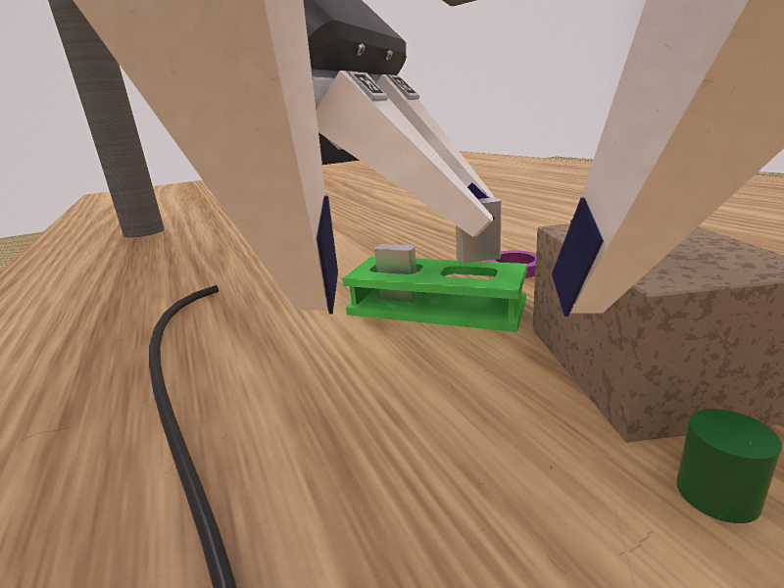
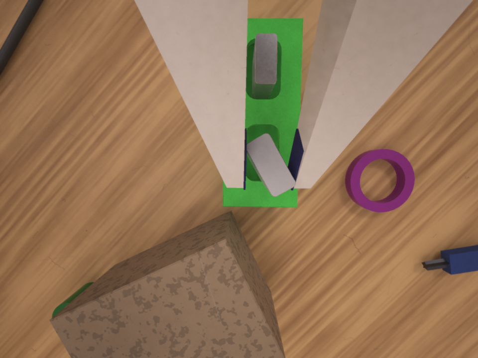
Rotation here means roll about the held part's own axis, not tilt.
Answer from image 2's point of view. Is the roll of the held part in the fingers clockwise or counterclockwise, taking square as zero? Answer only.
counterclockwise
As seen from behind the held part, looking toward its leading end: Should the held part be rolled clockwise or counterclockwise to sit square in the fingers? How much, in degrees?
29.9° clockwise
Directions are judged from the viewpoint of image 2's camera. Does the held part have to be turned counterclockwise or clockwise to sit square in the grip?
clockwise
